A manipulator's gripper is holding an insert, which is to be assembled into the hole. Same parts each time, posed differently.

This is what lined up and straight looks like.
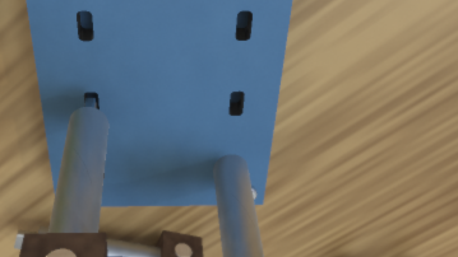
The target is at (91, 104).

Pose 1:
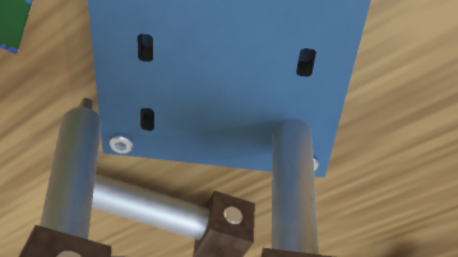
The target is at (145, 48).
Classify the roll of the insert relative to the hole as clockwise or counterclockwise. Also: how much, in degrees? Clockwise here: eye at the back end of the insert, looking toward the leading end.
25.1° clockwise
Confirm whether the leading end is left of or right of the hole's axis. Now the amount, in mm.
9.0 mm left
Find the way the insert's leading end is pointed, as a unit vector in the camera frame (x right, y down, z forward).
[-0.03, -0.57, 0.82]

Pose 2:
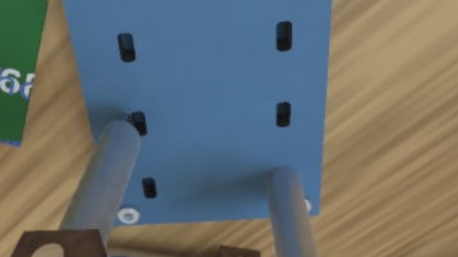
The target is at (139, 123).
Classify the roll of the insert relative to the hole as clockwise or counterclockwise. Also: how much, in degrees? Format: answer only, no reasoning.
5.6° counterclockwise
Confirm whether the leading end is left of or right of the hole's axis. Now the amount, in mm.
2.8 mm left
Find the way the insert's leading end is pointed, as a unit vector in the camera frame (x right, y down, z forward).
[0.16, -0.48, 0.86]
